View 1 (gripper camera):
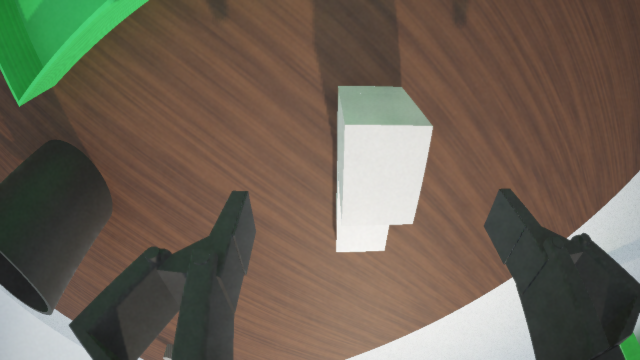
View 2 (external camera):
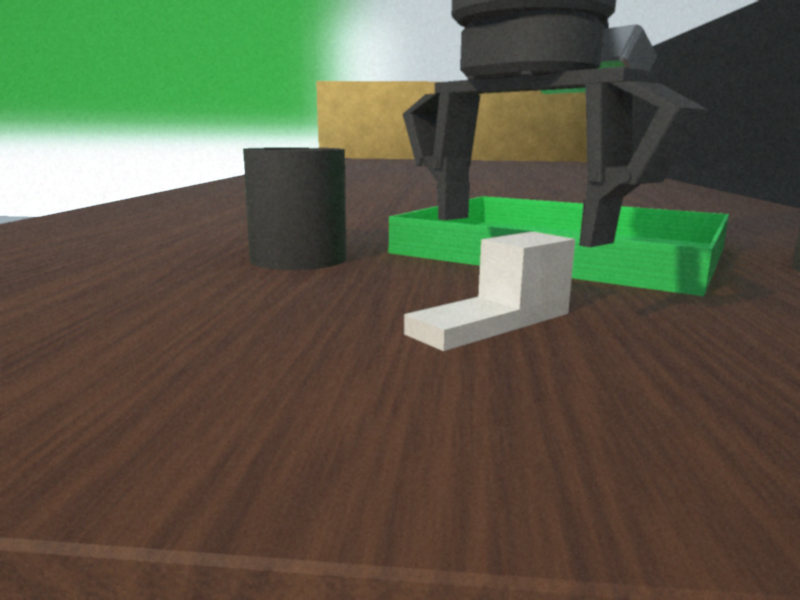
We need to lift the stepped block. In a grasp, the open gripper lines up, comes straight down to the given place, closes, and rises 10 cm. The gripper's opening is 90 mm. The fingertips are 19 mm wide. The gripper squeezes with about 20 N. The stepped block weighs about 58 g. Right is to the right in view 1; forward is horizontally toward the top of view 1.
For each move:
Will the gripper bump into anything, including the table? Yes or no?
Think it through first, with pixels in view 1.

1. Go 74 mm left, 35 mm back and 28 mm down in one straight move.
Path of the gripper's tip: (380, 211) to (217, 225)
Height above the table: 47 mm to 20 mm
After 36 mm, a finger hits the stepped block at (407, 214).
Answer: Yes
